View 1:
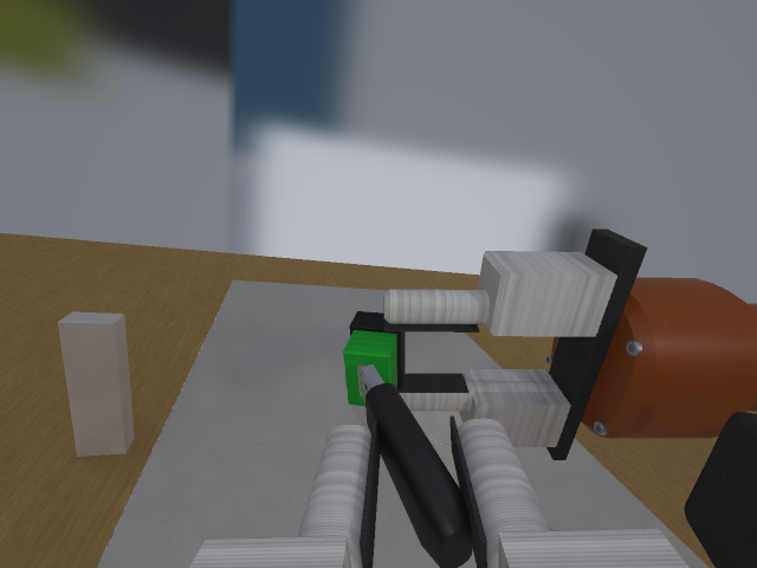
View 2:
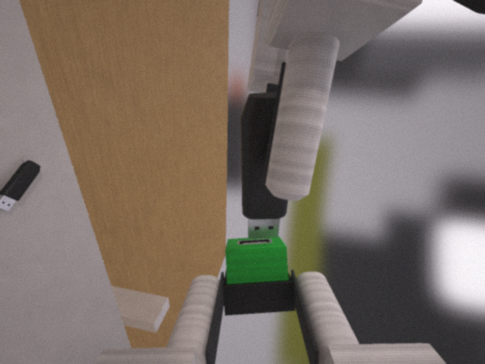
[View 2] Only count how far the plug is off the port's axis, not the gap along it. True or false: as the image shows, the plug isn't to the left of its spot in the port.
True

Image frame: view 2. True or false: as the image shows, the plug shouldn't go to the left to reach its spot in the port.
False

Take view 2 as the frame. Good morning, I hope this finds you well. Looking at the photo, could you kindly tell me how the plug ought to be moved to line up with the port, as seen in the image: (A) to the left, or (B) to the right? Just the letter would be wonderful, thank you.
A

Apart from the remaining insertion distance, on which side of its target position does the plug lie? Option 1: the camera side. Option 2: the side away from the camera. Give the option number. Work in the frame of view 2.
1

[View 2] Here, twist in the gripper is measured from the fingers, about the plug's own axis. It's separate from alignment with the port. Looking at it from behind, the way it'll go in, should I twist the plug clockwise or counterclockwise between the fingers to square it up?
counterclockwise

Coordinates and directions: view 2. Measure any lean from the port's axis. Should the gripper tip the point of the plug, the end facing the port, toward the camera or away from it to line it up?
Toward the camera

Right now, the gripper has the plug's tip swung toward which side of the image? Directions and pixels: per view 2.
Left
